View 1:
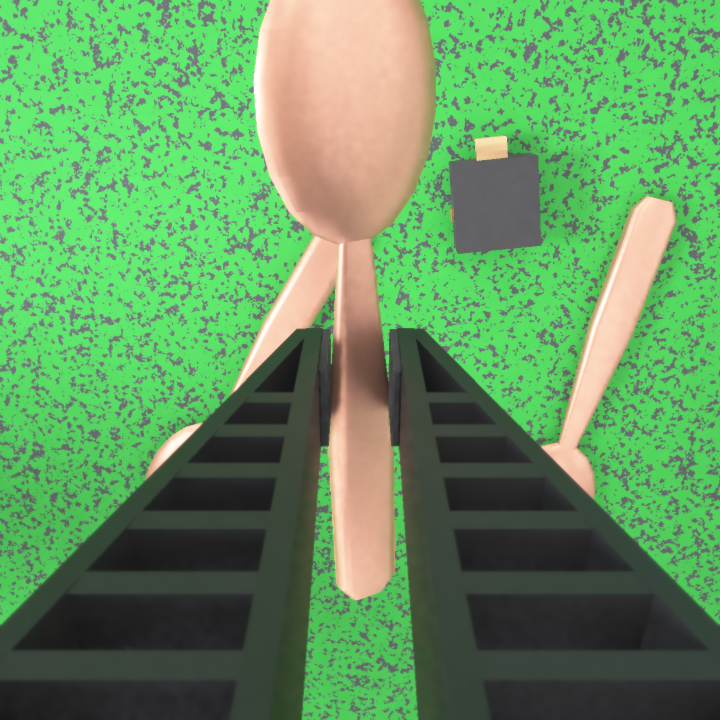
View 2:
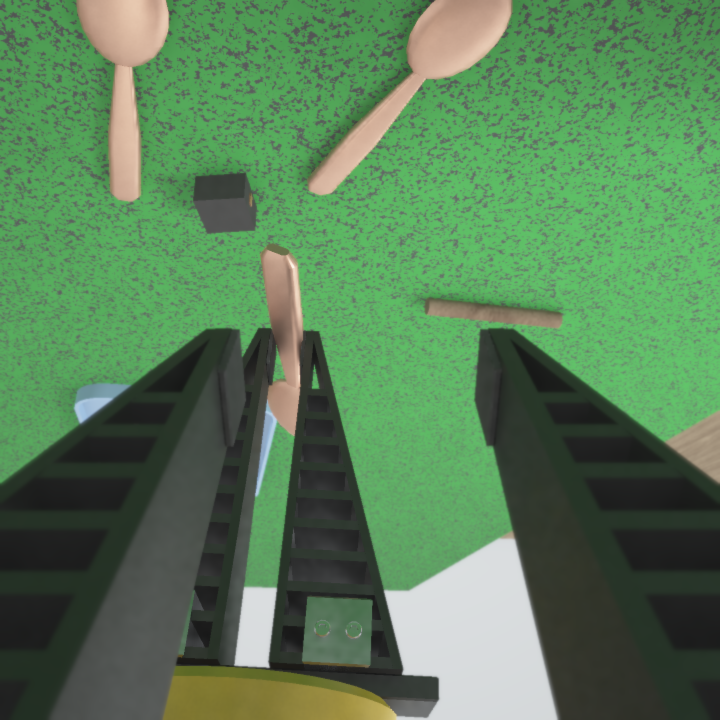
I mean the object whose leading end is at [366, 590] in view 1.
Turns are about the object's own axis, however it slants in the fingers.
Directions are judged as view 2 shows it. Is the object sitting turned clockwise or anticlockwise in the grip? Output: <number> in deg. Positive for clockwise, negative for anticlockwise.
24
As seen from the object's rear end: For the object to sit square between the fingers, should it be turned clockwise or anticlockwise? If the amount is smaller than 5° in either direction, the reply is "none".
clockwise
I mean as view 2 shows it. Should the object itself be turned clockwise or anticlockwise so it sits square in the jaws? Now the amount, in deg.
anticlockwise, 24°
